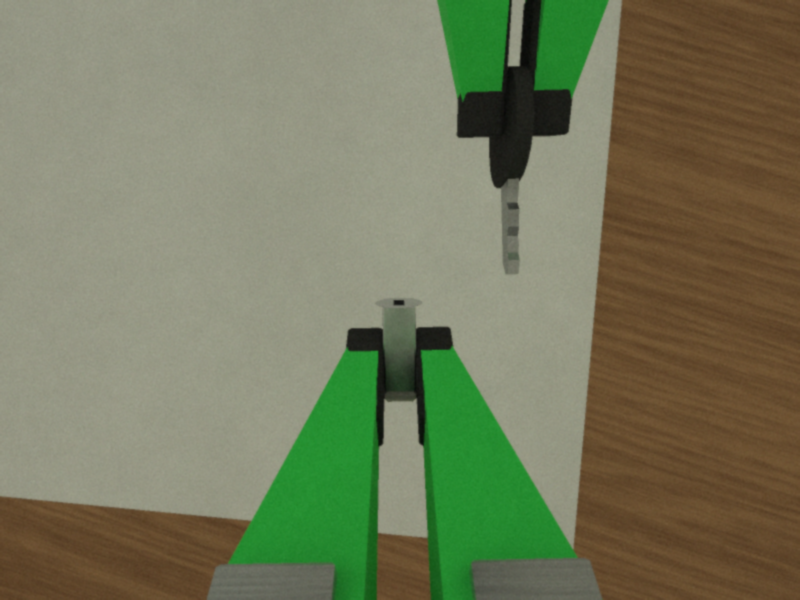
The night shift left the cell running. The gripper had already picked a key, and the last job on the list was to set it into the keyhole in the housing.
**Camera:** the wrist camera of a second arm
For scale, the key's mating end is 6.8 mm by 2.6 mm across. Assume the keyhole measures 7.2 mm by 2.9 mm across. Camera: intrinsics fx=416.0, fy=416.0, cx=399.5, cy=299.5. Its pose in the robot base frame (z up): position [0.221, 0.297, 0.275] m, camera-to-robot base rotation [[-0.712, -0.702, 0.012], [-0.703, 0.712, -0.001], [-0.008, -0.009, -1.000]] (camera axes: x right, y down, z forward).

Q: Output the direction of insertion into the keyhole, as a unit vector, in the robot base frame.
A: [-0.70, 0.69, -0.21]
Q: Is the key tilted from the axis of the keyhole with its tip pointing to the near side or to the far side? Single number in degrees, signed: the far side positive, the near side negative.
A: -14
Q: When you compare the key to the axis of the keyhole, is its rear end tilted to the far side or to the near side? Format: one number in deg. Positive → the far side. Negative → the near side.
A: +14
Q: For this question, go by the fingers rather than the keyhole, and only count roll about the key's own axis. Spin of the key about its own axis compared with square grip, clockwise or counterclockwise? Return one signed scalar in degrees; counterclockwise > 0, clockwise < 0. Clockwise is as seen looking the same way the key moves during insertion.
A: +5
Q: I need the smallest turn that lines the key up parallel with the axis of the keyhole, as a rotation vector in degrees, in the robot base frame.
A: [-10, -10, 0]
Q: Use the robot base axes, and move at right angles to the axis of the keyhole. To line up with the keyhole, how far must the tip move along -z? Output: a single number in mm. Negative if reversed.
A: +11.1
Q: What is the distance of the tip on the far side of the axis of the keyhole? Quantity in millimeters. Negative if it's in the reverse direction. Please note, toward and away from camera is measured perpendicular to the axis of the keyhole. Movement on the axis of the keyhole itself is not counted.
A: -8.1
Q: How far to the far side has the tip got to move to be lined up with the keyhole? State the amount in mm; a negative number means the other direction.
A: +8.1
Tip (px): (512,273)
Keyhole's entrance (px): (398,302)
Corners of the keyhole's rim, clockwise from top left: (393,300), (404,300), (404,305), (393,305)
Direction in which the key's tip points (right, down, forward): [0.01, 1.00, -0.05]
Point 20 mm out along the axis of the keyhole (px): (397,227)
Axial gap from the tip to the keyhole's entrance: 9.1 mm
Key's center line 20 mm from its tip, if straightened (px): (515,187)
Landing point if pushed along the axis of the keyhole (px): (510,311)
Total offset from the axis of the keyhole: 29.5 mm
